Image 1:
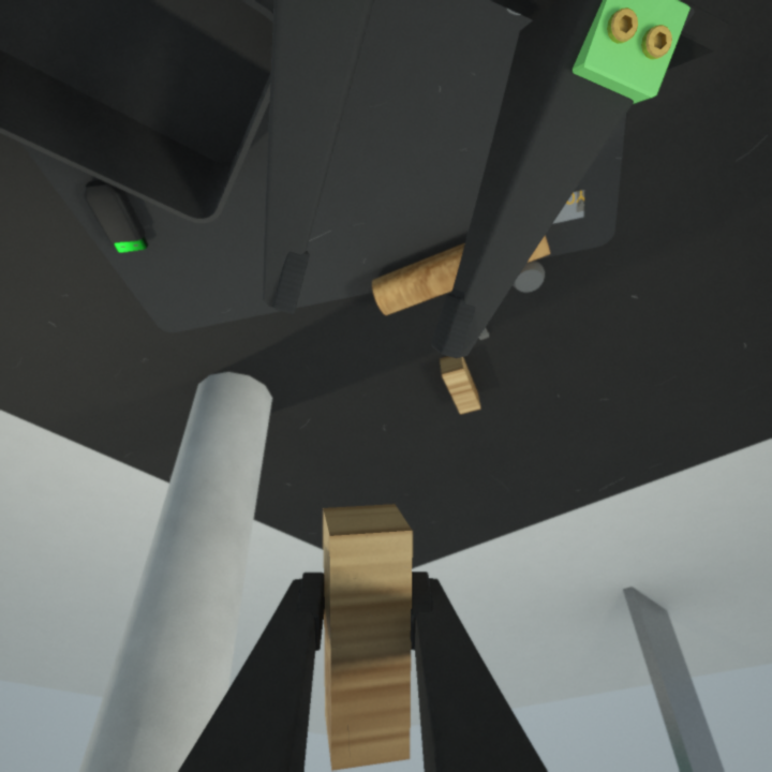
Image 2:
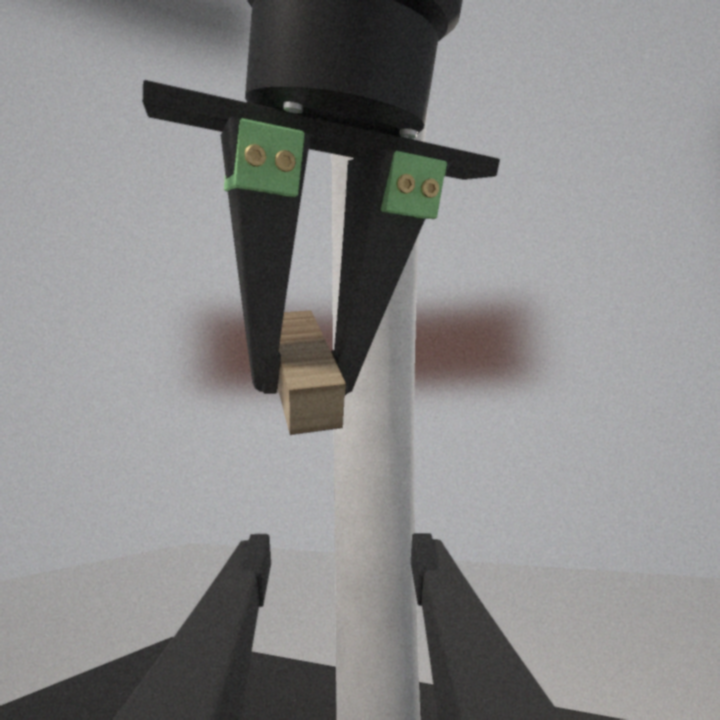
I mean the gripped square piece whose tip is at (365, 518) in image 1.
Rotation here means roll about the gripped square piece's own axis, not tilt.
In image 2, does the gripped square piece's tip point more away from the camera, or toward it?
toward
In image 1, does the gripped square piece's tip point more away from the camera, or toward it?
toward
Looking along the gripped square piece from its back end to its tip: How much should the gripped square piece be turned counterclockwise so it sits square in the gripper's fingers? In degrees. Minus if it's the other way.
9.6
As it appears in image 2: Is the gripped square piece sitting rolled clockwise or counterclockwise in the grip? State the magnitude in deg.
counterclockwise, 9.6°
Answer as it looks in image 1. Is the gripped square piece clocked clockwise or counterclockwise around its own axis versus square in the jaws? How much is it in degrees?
counterclockwise, 9.6°
